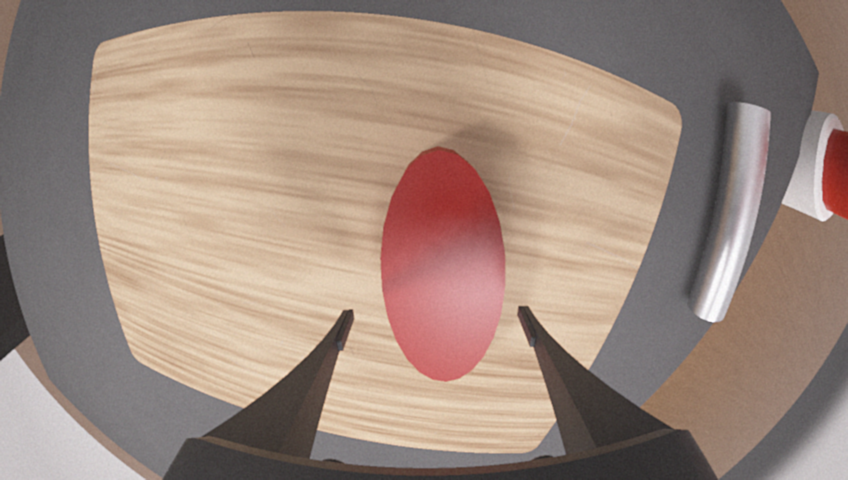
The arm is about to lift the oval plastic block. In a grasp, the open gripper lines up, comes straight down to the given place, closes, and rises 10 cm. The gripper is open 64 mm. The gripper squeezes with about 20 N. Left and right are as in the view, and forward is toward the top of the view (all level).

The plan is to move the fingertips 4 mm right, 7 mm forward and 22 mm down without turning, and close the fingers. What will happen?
It's held firmly, and lifts cleanly.
